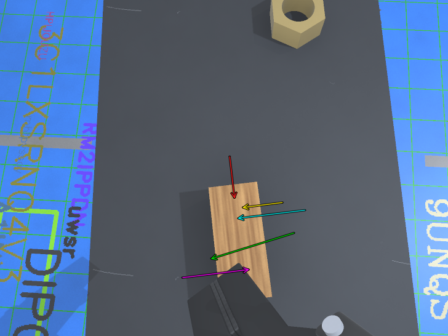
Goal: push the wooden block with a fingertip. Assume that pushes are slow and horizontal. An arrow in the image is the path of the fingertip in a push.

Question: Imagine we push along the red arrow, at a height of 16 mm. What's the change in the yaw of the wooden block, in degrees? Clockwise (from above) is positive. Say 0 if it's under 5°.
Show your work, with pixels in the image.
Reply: The push goes from (229, 156) to (234, 197).
In the image, it goes mostly down.
The center of mass is at (239, 241).
The push's line passes through the center of mass.
Pushing down, through the center of mass, slides it with almost no turn.
Answer: 0
